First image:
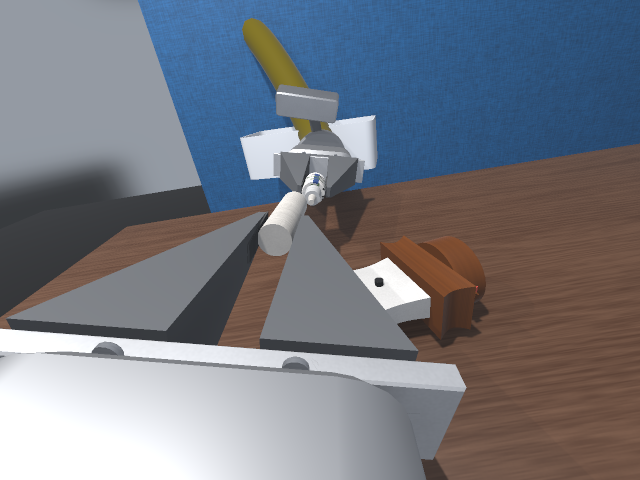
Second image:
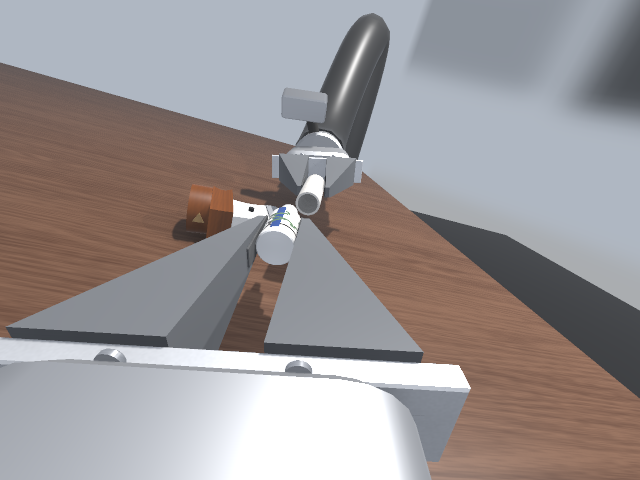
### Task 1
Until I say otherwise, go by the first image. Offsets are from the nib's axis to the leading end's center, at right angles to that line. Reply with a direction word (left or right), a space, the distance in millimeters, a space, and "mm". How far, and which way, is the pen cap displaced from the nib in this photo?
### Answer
left 10.0 mm

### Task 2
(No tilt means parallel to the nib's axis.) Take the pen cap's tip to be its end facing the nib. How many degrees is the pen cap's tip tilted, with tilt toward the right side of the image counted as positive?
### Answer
3°

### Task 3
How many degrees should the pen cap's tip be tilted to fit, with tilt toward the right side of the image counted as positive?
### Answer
-3°

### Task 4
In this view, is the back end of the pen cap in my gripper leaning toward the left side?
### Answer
Yes
